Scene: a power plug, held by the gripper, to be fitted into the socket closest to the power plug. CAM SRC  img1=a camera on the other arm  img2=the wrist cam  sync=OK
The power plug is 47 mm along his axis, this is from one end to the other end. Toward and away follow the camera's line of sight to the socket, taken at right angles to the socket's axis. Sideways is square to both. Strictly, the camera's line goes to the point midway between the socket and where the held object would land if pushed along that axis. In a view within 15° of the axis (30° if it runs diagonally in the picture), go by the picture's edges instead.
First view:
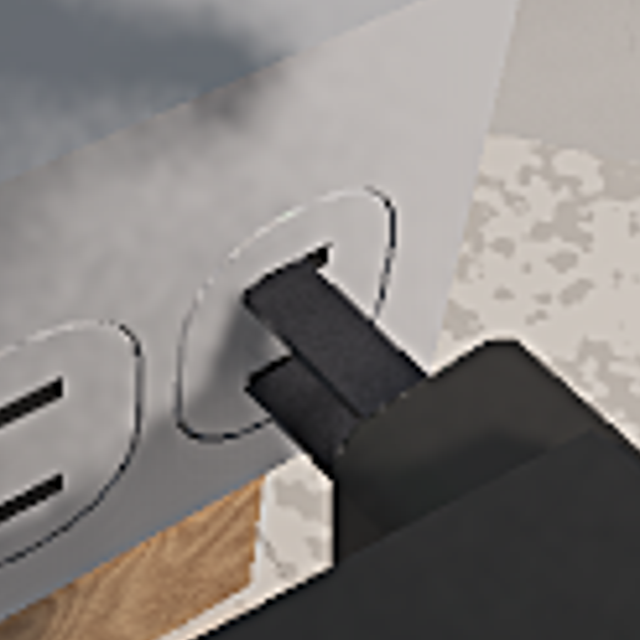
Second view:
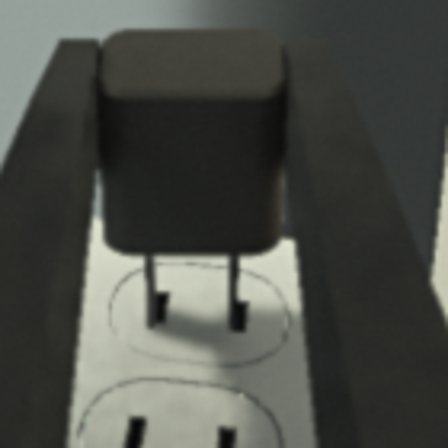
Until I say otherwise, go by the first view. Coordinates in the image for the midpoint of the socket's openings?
(286, 320)
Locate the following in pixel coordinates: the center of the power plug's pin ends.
(273, 325)
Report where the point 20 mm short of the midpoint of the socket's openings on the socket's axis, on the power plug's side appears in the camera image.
(438, 482)
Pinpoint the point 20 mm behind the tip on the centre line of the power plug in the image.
(428, 481)
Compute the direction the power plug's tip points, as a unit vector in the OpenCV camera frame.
[-0.56, -0.59, 0.58]
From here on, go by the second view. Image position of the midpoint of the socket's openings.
(199, 311)
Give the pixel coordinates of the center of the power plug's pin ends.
(192, 316)
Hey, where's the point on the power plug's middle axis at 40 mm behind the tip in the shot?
(192, 99)
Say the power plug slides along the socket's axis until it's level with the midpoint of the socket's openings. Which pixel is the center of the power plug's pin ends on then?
(191, 318)
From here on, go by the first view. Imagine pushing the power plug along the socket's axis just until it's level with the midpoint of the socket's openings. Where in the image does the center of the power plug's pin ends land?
(270, 321)
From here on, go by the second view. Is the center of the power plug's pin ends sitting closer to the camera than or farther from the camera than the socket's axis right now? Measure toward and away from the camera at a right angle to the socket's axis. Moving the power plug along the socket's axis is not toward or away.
closer
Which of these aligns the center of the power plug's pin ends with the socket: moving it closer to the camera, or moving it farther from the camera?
farther
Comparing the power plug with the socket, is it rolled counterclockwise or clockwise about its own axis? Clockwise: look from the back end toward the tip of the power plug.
counterclockwise
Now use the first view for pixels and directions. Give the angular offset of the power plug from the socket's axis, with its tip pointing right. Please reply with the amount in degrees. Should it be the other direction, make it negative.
-1
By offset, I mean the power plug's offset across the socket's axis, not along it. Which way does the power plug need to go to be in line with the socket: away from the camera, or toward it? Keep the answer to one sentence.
It needs to go away from the camera.
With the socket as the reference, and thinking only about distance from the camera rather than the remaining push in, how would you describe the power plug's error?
Closer to the camera than the target
